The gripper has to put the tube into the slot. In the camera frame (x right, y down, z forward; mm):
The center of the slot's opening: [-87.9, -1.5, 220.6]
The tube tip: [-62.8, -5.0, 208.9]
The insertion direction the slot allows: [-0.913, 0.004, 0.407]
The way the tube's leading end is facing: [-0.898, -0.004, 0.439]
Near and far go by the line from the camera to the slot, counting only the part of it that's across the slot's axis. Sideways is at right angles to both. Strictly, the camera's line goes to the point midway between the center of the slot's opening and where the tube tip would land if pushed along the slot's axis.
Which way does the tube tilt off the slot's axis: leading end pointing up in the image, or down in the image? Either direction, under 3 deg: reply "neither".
neither
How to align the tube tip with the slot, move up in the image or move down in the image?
down
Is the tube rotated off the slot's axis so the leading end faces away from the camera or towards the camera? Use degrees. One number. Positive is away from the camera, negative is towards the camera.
2
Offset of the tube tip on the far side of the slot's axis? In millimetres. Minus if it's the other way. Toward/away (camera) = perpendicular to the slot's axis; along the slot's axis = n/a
-0.4
